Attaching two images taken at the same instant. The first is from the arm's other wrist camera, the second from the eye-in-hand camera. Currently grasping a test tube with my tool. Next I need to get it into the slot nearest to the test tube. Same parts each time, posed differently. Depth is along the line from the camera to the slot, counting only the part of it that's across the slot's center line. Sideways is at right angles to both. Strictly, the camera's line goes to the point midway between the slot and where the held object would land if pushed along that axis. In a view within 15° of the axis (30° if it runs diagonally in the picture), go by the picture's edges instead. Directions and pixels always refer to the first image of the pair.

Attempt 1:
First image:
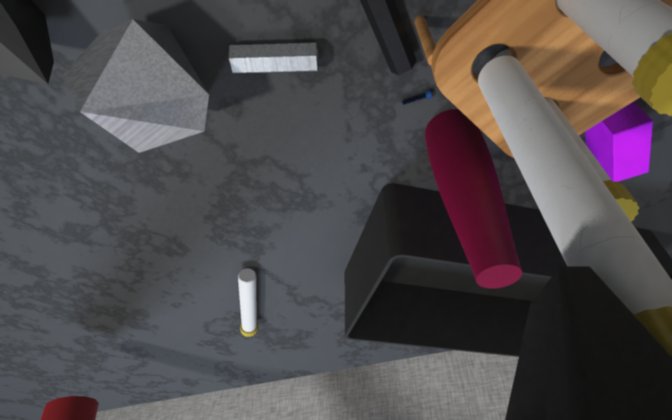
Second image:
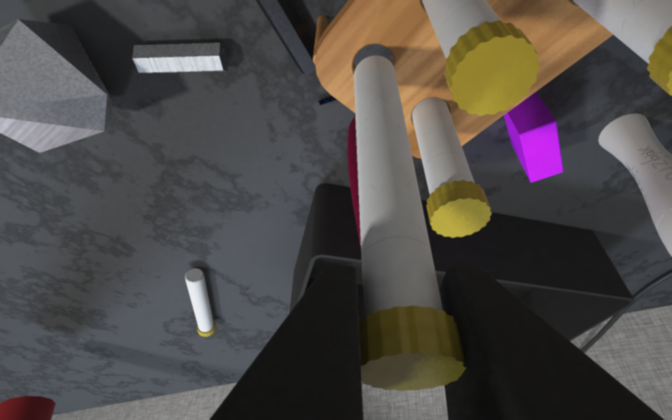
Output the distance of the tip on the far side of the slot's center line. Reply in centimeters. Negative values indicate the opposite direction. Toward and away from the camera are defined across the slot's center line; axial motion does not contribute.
0.0
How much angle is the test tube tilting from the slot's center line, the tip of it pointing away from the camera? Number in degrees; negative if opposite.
0
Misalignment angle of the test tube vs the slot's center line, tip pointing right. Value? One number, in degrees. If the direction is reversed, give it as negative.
0
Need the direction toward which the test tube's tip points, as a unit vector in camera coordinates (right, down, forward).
[0.00, -0.74, 0.67]

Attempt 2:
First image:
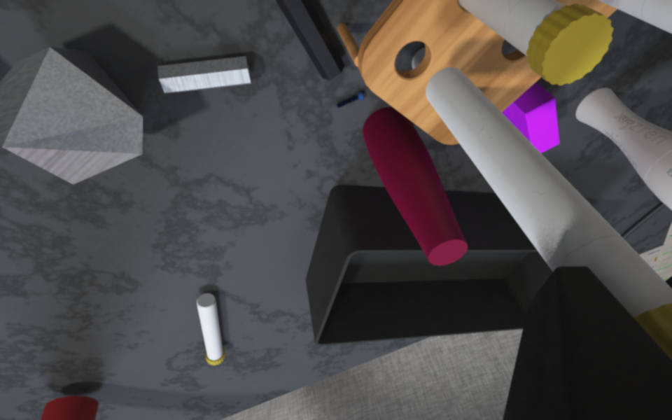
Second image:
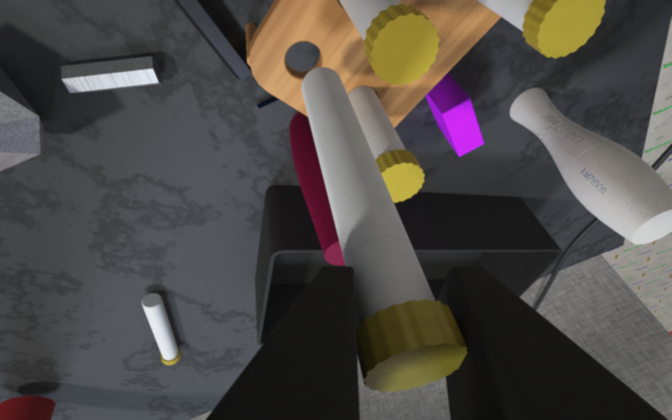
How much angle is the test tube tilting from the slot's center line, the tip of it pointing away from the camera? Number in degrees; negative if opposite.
0
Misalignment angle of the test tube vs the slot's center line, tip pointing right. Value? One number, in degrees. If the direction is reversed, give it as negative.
0
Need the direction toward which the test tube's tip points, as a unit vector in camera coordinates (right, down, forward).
[-0.19, -0.70, 0.69]
